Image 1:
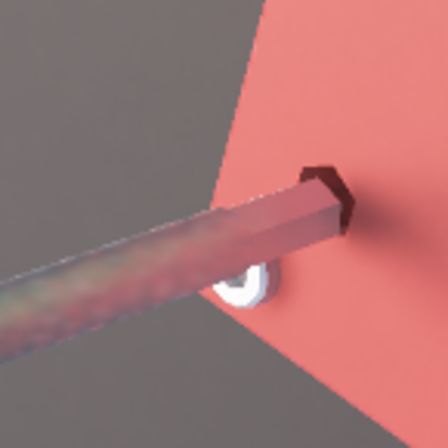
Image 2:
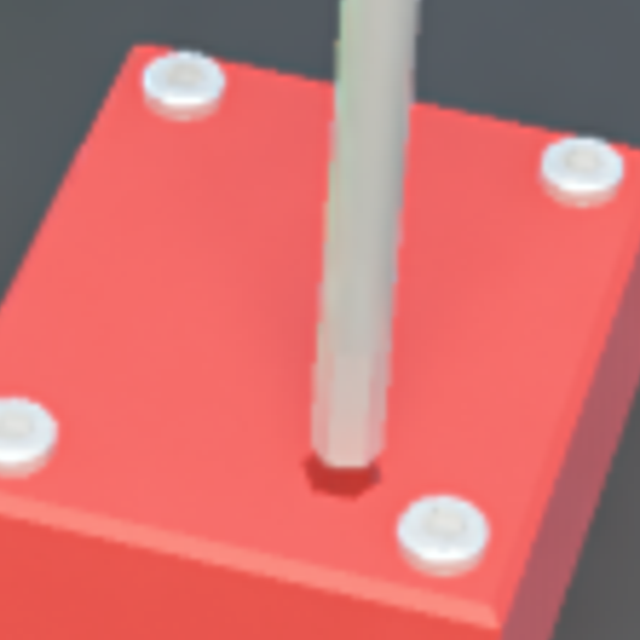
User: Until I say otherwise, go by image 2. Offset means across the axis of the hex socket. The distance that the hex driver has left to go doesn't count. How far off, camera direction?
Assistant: 0.7 mm too far from the camera.
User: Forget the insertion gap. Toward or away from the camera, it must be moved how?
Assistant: Toward the camera
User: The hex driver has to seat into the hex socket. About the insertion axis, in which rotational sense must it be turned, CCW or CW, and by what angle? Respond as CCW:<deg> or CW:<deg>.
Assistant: CW:13
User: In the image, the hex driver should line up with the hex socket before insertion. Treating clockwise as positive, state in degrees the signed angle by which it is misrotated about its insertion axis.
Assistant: -13°
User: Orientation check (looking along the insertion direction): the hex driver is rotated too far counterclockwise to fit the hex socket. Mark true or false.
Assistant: True
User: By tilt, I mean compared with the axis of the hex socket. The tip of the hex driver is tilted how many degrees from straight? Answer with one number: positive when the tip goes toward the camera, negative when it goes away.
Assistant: +4°
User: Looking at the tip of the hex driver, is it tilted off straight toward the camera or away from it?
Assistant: Toward
